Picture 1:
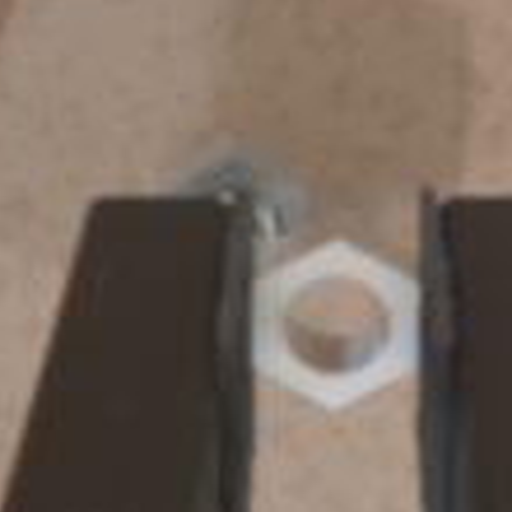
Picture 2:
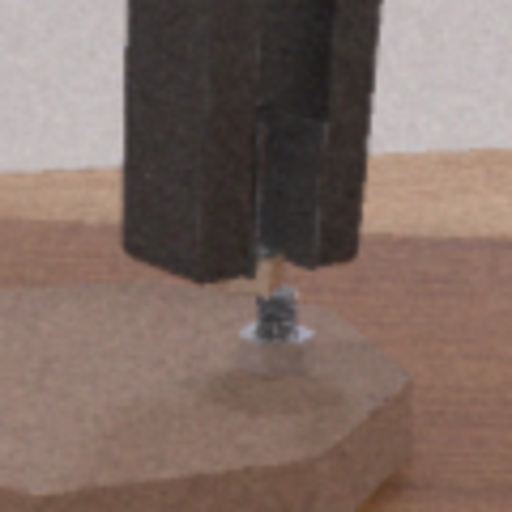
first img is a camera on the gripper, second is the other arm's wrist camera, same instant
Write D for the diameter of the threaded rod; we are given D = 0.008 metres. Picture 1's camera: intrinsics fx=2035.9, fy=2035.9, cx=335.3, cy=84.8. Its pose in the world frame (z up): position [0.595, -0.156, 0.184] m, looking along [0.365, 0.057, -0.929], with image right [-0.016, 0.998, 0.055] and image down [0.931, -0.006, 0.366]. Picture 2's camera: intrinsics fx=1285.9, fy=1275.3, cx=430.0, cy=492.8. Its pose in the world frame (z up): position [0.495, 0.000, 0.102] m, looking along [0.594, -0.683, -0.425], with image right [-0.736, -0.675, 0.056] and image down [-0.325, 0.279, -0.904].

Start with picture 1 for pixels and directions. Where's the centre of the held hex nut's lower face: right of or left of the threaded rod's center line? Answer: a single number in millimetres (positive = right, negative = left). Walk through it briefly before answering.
Leading end at (335, 288), threaded rod at (233, 277)
Gap along the axis ≈ 2.3 mm
Pushed straight on, it lands at (334, 275)
Its miss has a component of 100.9 px right
Scale that way ≈ 12.08 px/mm
Offset = 100.9 / 12.08 = 8.4 mm
Final answer: 8.4
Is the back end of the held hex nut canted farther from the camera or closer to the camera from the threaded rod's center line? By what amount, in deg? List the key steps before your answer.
Leading end at (335, 288)
10 mm back along its center line: (335, 344)
If it were straight, that would be at (342, 347)
The difference has a component of 3.9 px closer to the camera
At about 11.42 px/mm, that's 3.9 / 11.42 = 0.3 mm
Its back end leans asin(0.3 / 10) = 2° that way, so its leading end points farther from the camera
Final answer: closer, 2 degrees
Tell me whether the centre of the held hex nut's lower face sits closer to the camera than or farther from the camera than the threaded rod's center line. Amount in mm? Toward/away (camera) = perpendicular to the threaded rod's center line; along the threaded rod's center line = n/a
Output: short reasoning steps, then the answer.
Picture 1: leading end at (335, 288), threaded rod at (233, 277)
Picture 2: leading end at (241, 286), threaded rod at (276, 290)
Let g be the gap along the axis, d the offset away from picture 1's camera, and s the offset to the right in picture 1
s ≈ 8.4 mm
In picture 1 it looks 1.1 mm out along the axis: 0.45 g + 0.89 d - 0.05 s = 1.1
In picture 2 it looks 0.6 mm out along the axis: 0.96 g + 0.2 d - 0.2 s = 0.6
Solving: g = 2.3 mm, d = 0.6 mm
Final answer: farther, 0.6 mm
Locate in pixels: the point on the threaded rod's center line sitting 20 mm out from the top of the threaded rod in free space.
(235, 400)
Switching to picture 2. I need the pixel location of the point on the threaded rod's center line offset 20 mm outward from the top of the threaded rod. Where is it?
(277, 183)
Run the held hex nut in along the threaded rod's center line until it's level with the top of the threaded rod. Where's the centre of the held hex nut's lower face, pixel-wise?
(242, 298)
